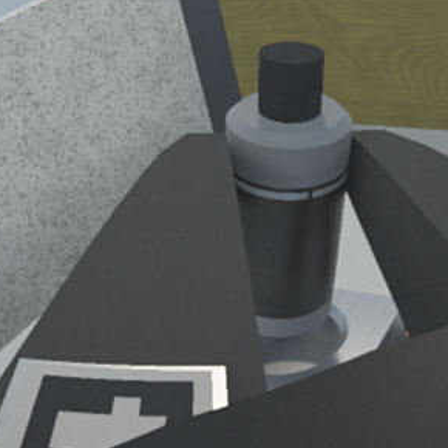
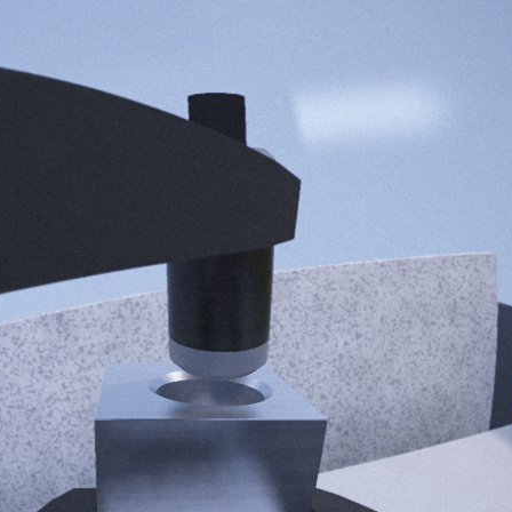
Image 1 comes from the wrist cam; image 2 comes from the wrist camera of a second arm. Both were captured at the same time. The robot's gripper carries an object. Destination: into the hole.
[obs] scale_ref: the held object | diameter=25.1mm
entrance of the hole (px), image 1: (281, 331)
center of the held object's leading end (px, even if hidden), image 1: (278, 306)
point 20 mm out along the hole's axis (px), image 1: (273, 262)
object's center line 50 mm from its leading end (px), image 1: (289, 119)
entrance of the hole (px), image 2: (210, 386)
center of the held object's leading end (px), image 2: (218, 360)
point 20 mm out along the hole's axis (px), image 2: (214, 307)
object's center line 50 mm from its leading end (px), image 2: (218, 157)
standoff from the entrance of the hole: 6.3 mm
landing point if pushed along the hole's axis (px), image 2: (216, 384)
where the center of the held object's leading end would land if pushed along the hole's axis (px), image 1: (280, 326)
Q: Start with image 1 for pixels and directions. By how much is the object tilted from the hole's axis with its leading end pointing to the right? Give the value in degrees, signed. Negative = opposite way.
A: -7.6
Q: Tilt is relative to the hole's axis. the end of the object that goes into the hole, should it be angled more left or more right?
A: right
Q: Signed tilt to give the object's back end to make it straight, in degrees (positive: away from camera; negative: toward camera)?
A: +9.0°
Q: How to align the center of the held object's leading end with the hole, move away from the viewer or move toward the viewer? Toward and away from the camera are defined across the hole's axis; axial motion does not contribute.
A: toward
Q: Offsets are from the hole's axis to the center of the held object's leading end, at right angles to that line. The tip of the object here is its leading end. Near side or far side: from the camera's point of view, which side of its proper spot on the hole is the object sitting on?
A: Far side
